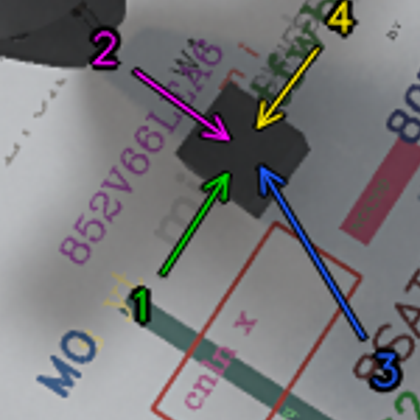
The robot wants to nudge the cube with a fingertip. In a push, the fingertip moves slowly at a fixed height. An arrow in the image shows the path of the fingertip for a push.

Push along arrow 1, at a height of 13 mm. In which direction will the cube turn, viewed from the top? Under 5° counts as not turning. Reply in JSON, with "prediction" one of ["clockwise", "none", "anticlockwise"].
{"prediction": "none"}
